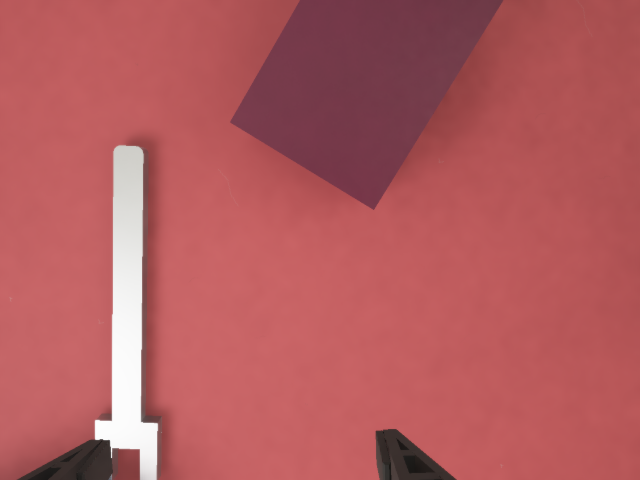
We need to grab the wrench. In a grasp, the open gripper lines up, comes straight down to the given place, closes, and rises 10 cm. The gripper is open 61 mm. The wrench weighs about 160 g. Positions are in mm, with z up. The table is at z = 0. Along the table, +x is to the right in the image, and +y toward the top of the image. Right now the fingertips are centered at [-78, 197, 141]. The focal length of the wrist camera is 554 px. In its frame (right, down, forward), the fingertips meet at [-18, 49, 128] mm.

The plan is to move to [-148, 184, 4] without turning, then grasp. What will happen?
It's held firmly, and lifts cleanly.

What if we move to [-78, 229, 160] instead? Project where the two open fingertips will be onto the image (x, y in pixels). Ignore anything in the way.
[67, 347] and [388, 335]

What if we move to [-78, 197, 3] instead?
[218, 309] and [346, 305]

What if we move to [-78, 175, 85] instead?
[176, 433] and [358, 426]

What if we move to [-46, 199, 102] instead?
[268, 382] and [471, 375]

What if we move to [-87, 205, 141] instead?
[74, 419] and [340, 410]

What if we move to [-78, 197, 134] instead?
[121, 442] and [373, 434]

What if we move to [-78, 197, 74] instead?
[182, 359] and [356, 353]
